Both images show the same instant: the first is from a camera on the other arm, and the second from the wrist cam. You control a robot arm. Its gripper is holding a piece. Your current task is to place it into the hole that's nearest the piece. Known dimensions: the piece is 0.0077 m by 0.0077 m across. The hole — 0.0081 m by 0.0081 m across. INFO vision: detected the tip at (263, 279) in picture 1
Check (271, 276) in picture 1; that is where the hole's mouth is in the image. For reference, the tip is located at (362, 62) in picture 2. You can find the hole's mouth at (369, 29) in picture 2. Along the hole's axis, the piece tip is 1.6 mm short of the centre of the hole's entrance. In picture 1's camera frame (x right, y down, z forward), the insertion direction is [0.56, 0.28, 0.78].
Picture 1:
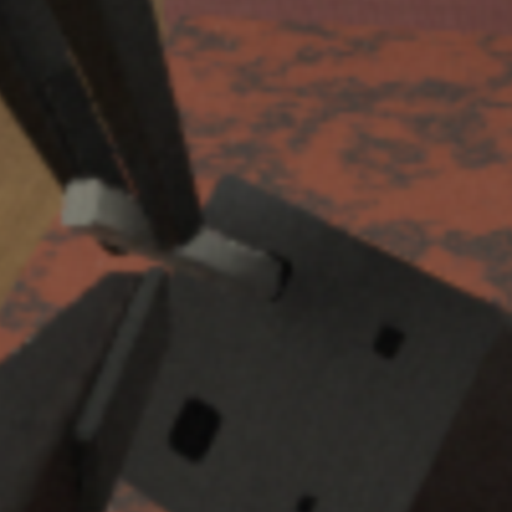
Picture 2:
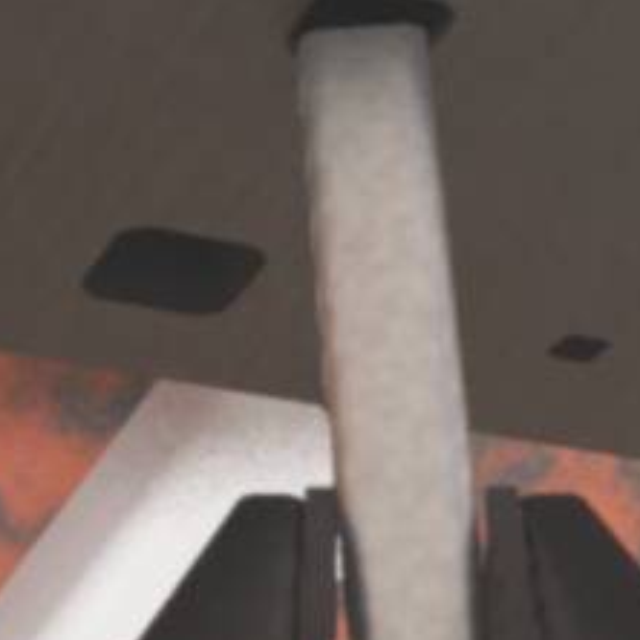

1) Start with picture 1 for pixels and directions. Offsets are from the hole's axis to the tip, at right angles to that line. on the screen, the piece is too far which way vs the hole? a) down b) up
a
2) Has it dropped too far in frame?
Yes
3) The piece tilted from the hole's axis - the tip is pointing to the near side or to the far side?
far side
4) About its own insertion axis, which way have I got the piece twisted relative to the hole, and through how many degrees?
Counterclockwise, through 25 degrees.
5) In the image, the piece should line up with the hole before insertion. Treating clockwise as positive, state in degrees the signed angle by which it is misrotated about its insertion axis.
-25°
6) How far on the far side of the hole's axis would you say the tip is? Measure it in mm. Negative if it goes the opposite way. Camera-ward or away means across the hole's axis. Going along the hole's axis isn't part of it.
+0.1
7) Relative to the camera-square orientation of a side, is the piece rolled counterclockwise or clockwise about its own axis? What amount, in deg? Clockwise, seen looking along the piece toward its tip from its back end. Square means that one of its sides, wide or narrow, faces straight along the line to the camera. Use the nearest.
Unclear from this view: somewhere between 7° clockwise and 35° counterclockwise. I'd look again from closer, or from another side.
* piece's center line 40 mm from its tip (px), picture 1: (121, 220)
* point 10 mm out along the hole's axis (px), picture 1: (237, 262)
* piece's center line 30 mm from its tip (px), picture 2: (406, 522)
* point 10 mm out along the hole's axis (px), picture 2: (374, 173)
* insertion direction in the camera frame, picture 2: [-0.03, -0.92, 0.40]
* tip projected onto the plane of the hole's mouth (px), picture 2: (361, 39)
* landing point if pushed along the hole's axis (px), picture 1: (268, 281)
